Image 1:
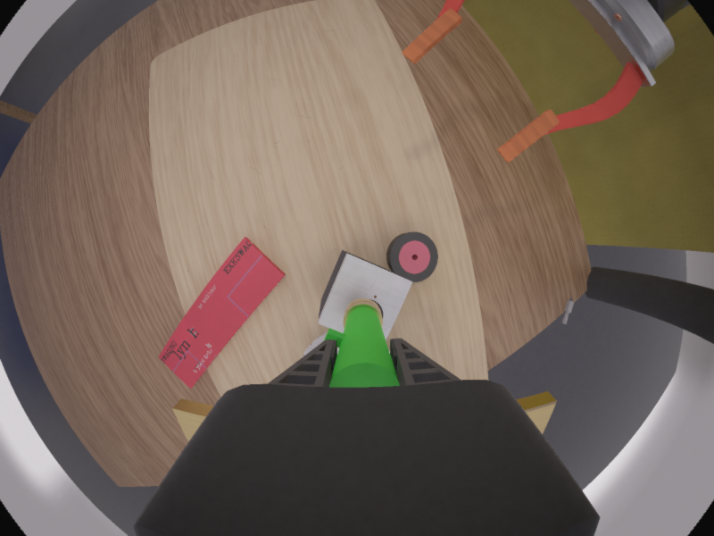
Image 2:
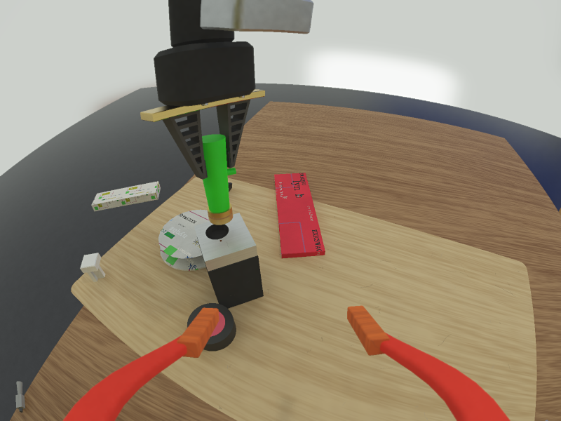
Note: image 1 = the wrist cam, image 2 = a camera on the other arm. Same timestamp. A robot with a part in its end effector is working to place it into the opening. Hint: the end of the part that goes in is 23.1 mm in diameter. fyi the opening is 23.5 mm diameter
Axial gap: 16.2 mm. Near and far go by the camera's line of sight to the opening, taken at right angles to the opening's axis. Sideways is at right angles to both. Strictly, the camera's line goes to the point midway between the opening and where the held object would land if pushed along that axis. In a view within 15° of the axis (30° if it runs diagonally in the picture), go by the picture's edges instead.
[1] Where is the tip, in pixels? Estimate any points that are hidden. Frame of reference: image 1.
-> (362, 315)
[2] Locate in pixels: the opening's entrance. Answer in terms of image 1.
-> (366, 315)
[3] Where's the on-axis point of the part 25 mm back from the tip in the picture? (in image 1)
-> (363, 332)
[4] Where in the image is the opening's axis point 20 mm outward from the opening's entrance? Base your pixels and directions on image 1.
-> (371, 324)
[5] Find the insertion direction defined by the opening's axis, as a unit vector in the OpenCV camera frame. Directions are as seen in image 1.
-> [-0.10, -0.09, 0.99]
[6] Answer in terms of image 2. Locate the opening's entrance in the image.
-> (217, 231)
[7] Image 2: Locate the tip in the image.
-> (221, 218)
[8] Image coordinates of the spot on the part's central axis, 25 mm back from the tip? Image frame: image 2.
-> (217, 194)
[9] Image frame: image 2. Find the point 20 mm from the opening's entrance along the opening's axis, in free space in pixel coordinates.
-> (213, 215)
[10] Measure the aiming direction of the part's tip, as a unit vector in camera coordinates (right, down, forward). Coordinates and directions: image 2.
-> [0.03, 0.86, 0.51]
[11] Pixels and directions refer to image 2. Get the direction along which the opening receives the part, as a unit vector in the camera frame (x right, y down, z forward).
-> [0.03, 0.78, 0.63]
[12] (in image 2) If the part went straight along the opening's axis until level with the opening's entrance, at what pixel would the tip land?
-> (223, 231)
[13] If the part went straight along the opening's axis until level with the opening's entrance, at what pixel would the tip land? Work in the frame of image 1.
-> (359, 309)
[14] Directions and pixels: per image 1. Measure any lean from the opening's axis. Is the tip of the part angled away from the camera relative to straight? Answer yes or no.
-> no
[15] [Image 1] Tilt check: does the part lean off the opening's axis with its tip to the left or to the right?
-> right
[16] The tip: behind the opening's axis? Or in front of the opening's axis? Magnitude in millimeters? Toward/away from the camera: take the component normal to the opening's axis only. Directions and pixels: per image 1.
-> 6 mm in front
